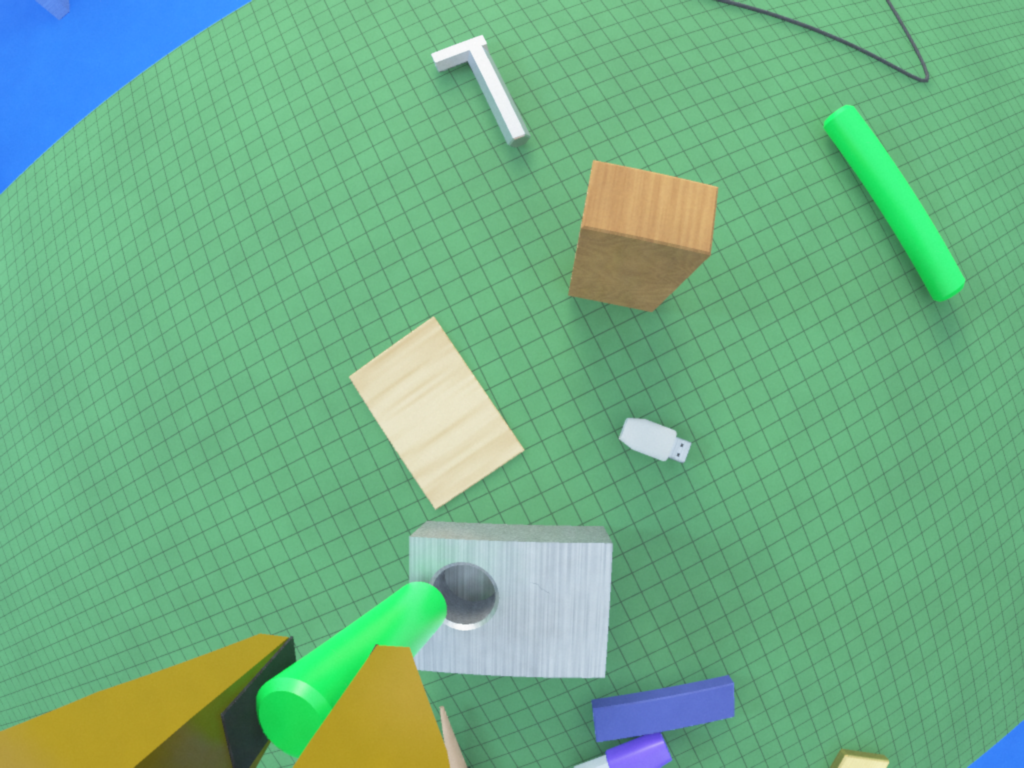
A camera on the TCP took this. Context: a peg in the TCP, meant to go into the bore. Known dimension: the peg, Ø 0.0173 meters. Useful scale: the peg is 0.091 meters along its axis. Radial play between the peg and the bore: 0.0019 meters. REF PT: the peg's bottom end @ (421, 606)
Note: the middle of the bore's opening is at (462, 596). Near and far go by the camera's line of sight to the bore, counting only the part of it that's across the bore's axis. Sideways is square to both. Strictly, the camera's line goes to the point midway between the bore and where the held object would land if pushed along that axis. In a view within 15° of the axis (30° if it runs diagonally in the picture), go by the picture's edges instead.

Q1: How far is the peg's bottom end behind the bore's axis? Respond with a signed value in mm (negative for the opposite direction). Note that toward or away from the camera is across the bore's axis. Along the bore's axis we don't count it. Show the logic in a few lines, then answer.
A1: Tip at (421, 606), bore at (462, 596)
Gap along the axis ≈ 4.0 mm
Pushed straight in, it lands at (424, 602)
Its miss has a component of 23.6 px away from the viewer
Scale that way ≈ 2.8 px/mm
Offset = 23.6 / 2.8 = 8.4 mm
Answer: +8.4

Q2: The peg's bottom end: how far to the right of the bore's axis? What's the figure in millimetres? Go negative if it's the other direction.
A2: -10.0

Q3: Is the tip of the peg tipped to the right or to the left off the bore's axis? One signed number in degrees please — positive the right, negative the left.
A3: +5

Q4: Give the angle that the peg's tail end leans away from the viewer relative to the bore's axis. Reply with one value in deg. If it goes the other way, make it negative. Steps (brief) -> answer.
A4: Tip at (421, 606)
50 mm back along its center line: (367, 656)
If it were straight, that would be at (380, 669)
The difference has a component of 4.3 px toward the viewer
At about 3.45 px/mm, that's 4.3 / 3.45 = 1.2 mm
Its tail end leans asin(1.2 / 50) = 1° that way, so its tip points away from the viewer
Answer: -1

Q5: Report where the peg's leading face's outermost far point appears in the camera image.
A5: (412, 622)

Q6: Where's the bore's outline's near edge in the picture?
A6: (477, 569)

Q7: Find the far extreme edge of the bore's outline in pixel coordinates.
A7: (448, 622)

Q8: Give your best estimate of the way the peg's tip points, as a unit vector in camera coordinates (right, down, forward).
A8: [0.11, 0.11, 0.99]

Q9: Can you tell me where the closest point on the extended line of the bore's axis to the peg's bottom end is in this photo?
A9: (461, 600)
